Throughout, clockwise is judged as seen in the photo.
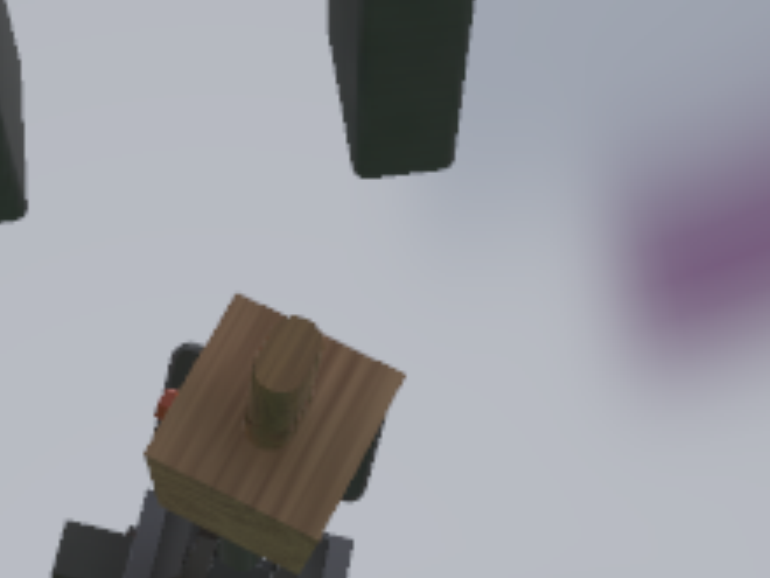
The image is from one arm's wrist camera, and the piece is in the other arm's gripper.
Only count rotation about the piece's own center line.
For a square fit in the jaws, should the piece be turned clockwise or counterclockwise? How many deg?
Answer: 15° counterclockwise
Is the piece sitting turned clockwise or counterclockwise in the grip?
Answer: clockwise
